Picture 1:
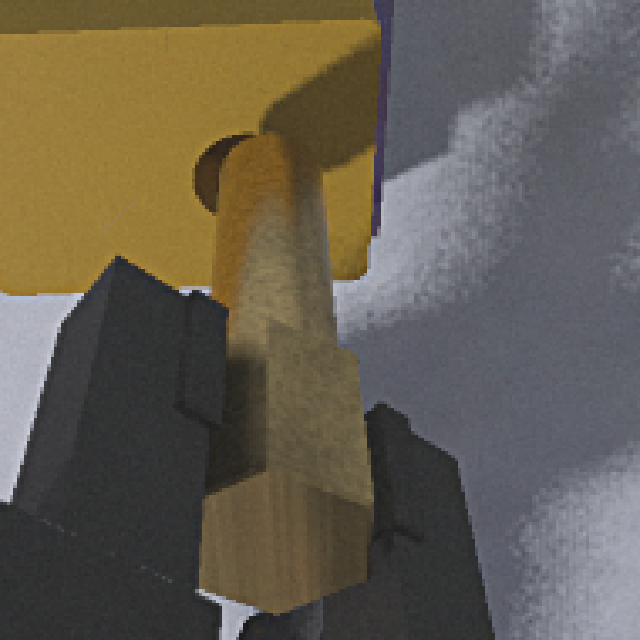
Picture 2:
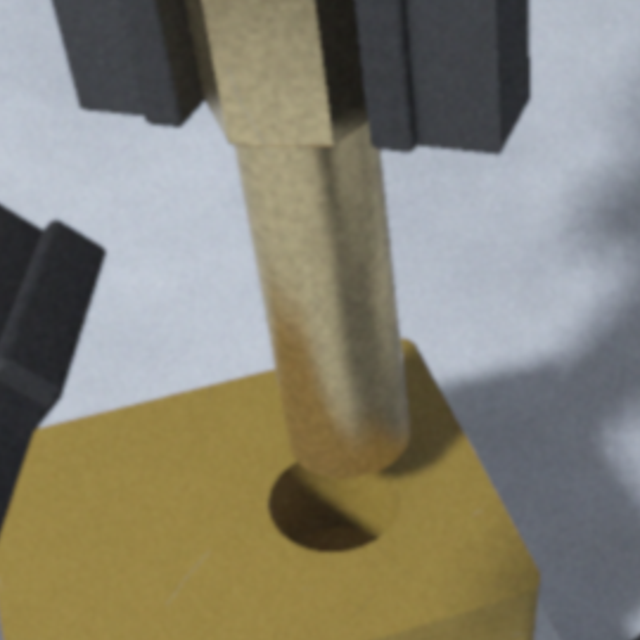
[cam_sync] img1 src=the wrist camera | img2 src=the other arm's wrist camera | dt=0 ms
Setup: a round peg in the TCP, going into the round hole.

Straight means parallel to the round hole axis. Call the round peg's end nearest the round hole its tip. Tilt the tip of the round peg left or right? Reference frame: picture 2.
Left
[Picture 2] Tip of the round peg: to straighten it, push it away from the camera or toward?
Away
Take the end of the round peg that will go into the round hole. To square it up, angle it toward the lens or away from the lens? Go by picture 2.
Away from the lens
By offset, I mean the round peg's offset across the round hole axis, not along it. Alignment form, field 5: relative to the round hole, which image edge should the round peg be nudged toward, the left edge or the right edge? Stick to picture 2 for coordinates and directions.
Left edge
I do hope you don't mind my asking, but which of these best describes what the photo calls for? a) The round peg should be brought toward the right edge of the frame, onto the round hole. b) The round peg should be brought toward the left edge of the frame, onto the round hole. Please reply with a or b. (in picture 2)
b
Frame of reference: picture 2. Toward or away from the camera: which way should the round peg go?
Toward the camera
